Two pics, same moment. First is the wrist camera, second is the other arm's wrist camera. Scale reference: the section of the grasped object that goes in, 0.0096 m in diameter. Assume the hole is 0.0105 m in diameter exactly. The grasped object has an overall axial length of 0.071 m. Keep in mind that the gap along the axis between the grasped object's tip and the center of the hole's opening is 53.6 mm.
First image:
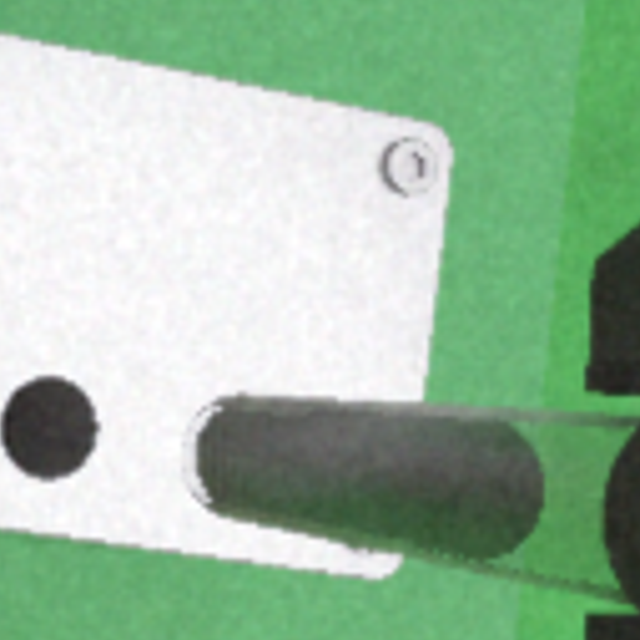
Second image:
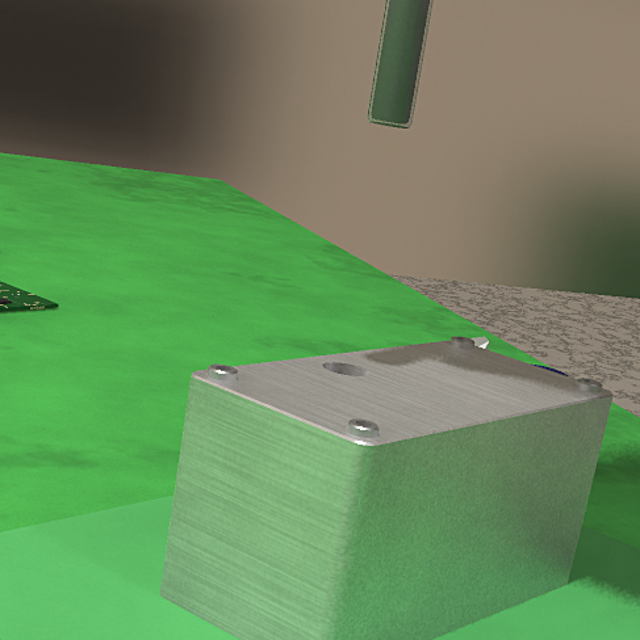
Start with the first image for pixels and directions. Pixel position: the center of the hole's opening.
(49, 428)
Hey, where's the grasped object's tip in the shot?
(235, 456)
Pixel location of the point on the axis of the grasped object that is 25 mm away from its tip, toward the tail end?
(377, 475)
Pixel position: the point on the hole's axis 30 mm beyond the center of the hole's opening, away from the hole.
(149, 435)
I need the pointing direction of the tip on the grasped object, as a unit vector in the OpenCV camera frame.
[-0.31, 0.09, 0.95]
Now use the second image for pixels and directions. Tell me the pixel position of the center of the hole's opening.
(345, 369)
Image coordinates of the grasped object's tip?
(388, 124)
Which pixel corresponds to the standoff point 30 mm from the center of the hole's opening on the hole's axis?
(369, 236)
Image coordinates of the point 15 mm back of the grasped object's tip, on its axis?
(401, 51)
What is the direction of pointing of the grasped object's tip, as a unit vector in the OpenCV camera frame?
[-0.16, 0.94, 0.30]
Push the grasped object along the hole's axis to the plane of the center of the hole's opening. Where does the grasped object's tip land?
(345, 367)
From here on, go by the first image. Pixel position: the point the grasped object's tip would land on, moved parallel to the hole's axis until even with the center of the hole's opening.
(35, 437)
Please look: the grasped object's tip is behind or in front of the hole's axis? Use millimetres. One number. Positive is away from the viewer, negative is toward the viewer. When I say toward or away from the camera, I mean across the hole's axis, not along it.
-1
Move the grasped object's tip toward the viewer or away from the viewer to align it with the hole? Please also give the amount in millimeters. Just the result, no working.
Away, 1 mm
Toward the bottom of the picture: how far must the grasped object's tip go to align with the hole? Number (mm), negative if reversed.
-1
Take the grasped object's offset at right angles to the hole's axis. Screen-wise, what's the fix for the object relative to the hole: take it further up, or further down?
Take it further up on the screen.
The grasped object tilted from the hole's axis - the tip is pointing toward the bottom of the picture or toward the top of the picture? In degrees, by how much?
Up, 1 degree
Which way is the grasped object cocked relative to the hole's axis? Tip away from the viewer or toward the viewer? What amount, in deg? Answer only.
0 degrees
